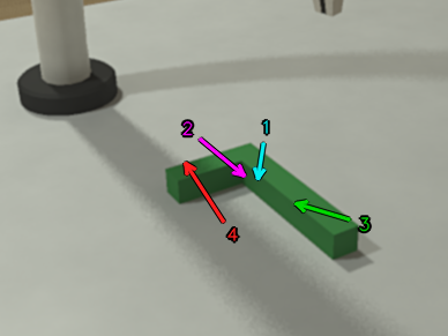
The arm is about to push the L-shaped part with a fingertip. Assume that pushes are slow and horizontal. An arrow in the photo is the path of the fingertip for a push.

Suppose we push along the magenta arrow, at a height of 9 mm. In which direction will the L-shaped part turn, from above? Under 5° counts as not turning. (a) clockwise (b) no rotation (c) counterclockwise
b
